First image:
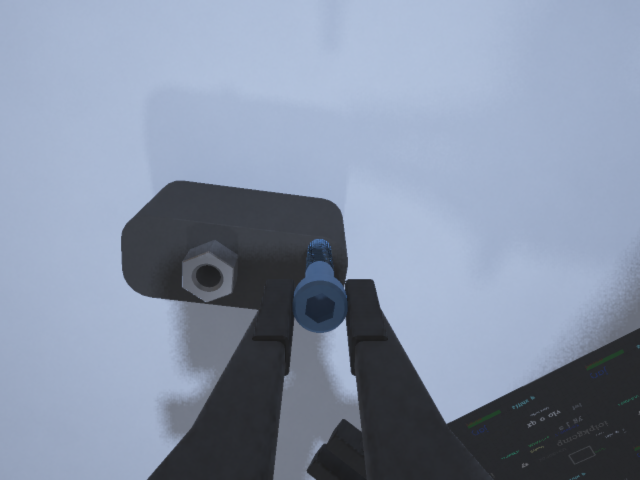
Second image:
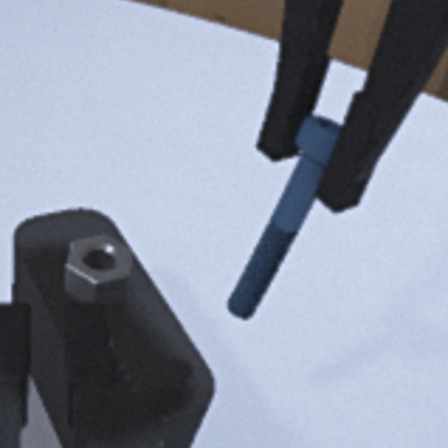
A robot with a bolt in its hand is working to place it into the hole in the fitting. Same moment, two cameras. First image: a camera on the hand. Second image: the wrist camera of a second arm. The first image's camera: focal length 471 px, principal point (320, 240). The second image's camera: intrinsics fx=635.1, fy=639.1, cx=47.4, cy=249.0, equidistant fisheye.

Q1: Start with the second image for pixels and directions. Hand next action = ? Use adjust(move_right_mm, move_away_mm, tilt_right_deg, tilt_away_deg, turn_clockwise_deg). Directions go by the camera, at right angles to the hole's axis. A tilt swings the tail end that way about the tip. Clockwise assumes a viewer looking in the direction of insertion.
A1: adjust(-40.6, 16.9, -8, -8, 0)

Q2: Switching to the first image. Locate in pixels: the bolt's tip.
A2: (319, 249)

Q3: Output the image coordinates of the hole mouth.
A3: (207, 277)

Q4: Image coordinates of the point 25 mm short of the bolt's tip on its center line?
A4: (319, 271)

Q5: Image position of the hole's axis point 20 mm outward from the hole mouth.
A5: (194, 306)

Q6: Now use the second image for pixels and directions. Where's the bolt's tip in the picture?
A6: (239, 309)

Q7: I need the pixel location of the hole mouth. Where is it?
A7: (100, 257)

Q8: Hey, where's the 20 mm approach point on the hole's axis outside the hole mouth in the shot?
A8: (108, 203)

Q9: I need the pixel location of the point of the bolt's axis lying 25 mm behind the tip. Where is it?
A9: (280, 233)

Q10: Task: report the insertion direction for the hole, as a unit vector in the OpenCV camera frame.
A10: [-0.05, 0.73, 0.68]

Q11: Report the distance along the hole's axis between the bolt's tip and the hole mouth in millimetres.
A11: 10 mm

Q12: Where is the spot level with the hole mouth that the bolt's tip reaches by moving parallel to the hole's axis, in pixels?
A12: (229, 335)

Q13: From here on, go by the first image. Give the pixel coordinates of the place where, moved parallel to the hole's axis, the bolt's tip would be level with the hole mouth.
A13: (319, 237)
